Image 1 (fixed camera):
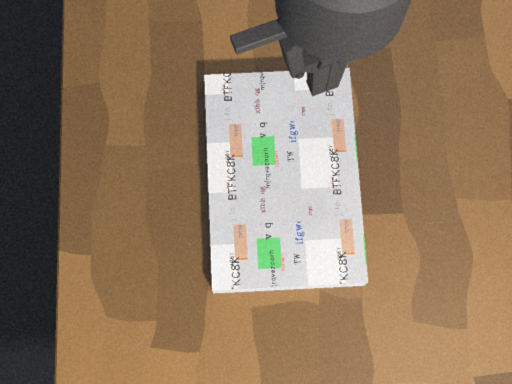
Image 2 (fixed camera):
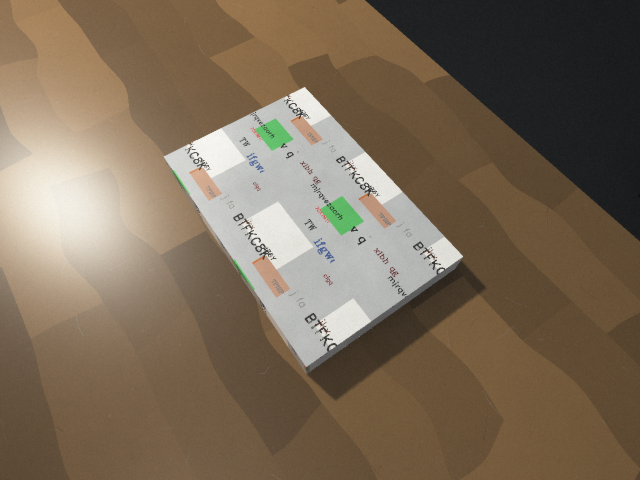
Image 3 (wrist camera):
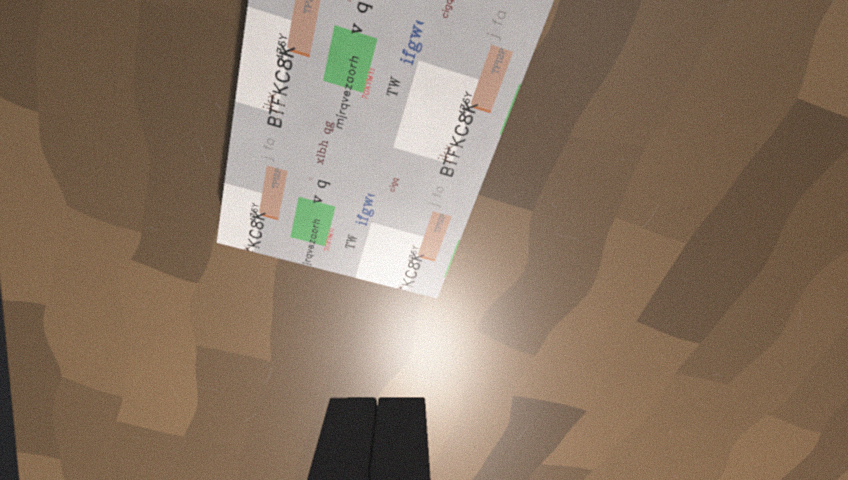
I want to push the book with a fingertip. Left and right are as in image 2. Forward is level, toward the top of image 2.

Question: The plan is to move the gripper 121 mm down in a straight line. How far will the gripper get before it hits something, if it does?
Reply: All the way
